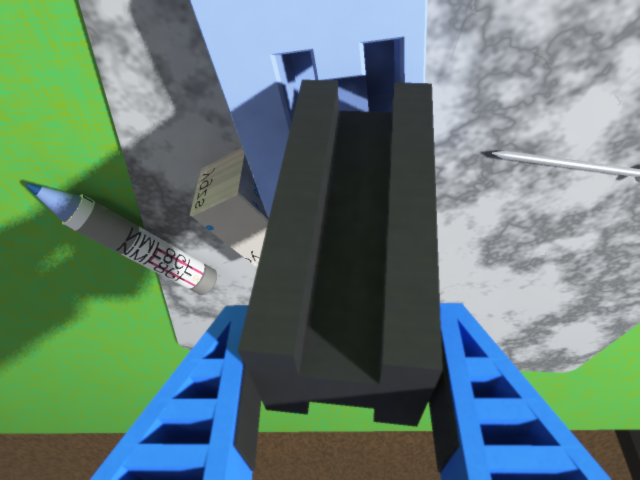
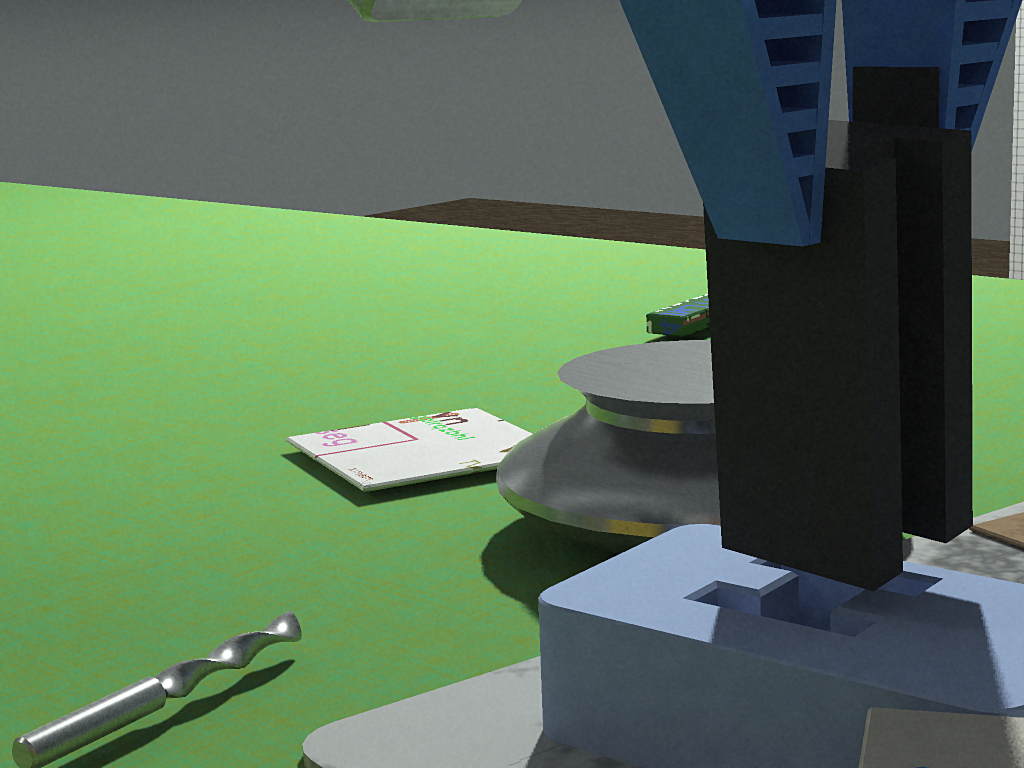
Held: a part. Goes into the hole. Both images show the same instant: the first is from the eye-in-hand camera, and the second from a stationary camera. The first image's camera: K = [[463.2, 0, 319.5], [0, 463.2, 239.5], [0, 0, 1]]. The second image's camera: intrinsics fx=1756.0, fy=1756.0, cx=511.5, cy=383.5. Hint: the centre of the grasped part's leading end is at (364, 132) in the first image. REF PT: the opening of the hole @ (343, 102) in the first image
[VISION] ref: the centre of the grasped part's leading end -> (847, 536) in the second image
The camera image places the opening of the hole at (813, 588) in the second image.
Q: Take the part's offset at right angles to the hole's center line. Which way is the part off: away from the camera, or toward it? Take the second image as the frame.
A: away

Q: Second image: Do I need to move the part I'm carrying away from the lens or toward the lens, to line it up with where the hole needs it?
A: I need to move it toward the lens.

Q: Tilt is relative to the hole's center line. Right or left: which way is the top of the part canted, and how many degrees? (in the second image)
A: Left, 2 degrees

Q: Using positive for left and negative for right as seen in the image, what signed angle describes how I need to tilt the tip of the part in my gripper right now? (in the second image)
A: 2°

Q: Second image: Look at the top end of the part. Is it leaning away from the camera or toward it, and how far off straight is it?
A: Toward the camera, 6 degrees

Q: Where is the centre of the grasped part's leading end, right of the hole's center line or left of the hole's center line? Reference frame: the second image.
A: right

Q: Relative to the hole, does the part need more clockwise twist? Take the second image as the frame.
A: No.

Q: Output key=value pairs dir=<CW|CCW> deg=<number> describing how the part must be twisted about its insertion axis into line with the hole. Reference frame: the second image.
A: dir=CCW deg=6

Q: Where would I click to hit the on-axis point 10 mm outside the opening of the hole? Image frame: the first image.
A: (344, 126)

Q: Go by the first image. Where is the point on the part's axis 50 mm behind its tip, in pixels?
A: (348, 299)

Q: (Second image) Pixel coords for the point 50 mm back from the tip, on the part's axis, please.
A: (839, 256)

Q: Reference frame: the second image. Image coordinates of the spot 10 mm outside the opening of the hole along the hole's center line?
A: (814, 533)

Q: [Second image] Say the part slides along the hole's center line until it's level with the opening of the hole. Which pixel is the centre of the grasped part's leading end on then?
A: (846, 584)

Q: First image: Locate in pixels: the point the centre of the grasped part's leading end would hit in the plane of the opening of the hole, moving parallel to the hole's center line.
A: (362, 111)

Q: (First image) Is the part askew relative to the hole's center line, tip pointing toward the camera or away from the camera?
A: toward

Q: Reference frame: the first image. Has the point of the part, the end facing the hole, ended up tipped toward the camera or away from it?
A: Toward the camera

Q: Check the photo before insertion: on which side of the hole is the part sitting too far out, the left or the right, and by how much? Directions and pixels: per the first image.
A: The right, 5.1 mm

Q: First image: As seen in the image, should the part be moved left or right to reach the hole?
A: Left
